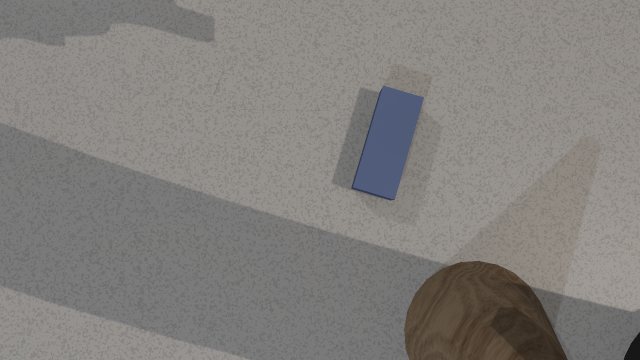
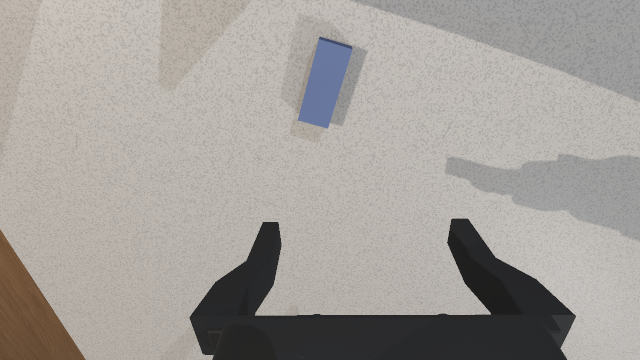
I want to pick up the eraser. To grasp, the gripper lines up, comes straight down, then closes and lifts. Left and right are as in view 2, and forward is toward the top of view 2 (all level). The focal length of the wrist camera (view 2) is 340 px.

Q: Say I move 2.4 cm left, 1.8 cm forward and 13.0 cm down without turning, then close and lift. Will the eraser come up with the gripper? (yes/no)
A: yes

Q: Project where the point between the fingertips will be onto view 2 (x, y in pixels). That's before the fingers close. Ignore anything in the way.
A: [320, 100]

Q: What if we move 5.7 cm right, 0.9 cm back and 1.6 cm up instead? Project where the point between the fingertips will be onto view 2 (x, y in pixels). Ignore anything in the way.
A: [506, 279]

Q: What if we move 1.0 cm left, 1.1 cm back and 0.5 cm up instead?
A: [339, 258]

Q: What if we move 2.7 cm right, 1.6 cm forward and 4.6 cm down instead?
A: [411, 154]

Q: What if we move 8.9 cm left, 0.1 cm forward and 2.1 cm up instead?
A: [136, 261]

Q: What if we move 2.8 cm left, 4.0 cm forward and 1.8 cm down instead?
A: [300, 128]

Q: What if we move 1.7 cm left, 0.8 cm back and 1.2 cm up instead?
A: [323, 264]

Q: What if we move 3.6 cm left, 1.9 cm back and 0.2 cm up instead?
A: [283, 264]
